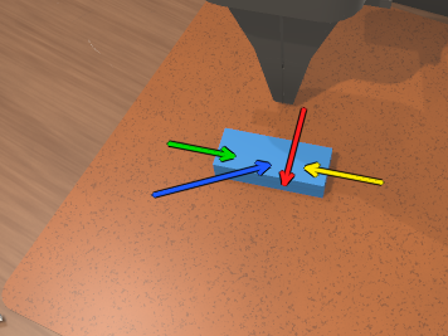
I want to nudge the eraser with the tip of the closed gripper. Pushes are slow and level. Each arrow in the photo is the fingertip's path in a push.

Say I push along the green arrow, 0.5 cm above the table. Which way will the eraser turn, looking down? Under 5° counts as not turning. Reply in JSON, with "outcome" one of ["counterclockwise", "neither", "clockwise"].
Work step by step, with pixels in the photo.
The push goes from (169, 143) to (232, 156).
In the photo, it goes mostly right.
The center of mass is at (273, 162).
The push's line passes through the center of mass.
Pushing right, through the center of mass, slides it with almost no turn.
Answer: {"outcome": "neither"}
